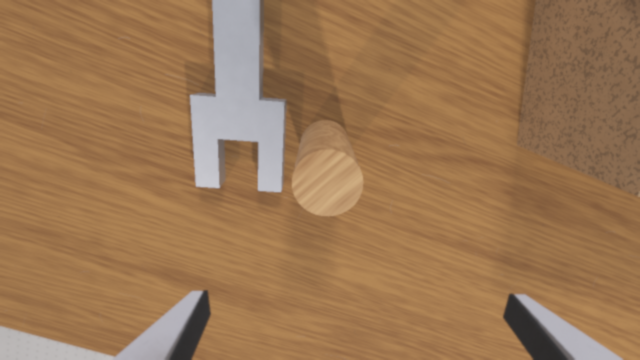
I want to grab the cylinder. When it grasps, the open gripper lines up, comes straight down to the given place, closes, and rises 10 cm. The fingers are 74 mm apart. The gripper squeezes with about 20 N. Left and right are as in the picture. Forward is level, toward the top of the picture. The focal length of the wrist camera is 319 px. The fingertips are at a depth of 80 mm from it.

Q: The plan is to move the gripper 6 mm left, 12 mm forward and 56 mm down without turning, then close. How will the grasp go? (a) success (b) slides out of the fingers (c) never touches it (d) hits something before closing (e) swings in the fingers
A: a

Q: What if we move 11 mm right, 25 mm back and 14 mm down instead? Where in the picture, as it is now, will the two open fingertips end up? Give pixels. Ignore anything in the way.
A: (269, 333) and (500, 335)

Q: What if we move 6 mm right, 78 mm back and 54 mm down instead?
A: (275, 352) and (425, 354)
